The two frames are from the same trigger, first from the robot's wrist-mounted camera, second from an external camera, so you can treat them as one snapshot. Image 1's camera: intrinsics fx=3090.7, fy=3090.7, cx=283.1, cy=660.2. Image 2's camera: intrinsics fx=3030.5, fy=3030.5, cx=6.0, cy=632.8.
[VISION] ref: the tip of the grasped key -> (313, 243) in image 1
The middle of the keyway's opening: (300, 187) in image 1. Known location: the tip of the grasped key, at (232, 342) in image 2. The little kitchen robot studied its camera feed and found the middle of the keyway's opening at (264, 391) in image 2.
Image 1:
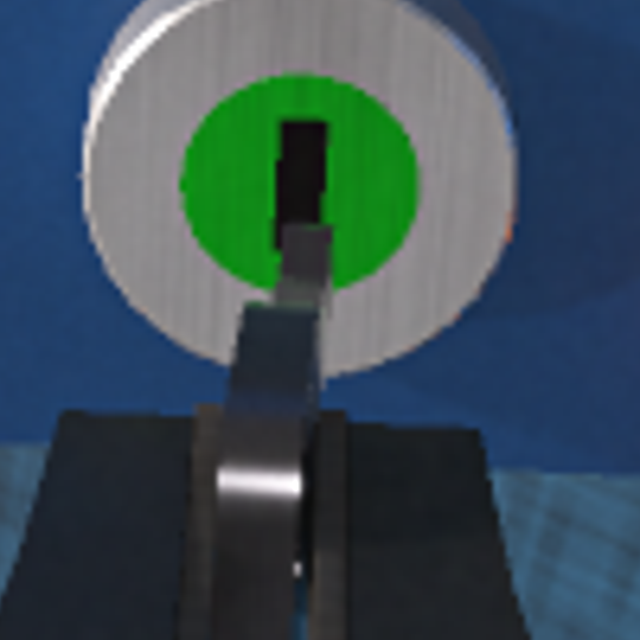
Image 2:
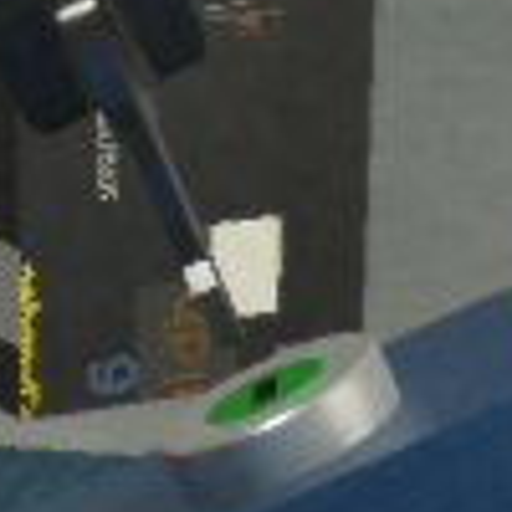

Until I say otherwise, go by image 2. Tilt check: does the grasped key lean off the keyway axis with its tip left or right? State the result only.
left
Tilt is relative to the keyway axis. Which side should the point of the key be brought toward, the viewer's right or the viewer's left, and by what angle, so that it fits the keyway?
The viewer's right, 3°
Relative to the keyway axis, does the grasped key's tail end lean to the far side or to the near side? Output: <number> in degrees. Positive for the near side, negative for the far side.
3
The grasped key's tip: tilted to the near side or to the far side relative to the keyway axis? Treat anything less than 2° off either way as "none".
far side
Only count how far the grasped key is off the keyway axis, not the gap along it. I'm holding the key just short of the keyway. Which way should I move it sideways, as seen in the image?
Right.
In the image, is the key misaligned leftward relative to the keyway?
Yes
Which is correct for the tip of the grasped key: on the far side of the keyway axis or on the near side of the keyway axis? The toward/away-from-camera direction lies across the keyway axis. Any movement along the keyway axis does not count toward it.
far side
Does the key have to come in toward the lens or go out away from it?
in
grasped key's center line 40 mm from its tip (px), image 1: (261, 556)
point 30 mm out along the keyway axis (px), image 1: (293, 422)
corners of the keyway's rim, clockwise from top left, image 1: (279, 117), (329, 120), (321, 255), (271, 252)
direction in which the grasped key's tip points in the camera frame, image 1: [0.07, -0.50, 0.87]
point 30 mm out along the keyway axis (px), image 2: (145, 152)
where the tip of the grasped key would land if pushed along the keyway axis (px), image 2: (257, 392)
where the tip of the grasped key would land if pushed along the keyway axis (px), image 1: (314, 198)
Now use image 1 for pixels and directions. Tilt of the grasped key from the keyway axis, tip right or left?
right
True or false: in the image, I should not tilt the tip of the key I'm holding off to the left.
False
